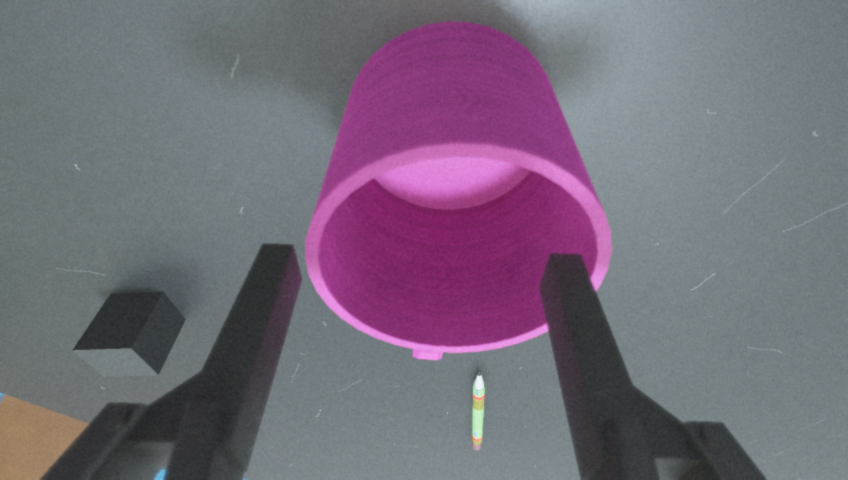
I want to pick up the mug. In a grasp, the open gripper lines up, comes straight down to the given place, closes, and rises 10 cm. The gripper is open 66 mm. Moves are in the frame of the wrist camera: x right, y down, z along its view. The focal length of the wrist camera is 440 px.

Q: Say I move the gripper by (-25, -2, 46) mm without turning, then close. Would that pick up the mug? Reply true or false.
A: true

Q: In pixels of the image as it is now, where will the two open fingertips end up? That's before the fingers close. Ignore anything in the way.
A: (265, 250) and (442, 256)

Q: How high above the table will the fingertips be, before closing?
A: 47 mm

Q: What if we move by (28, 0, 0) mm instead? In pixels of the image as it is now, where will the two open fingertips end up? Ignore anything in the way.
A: (402, 263) and (648, 271)

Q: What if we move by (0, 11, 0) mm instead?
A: (298, 304) and (544, 312)

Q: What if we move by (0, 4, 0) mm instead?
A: (298, 279) and (544, 287)
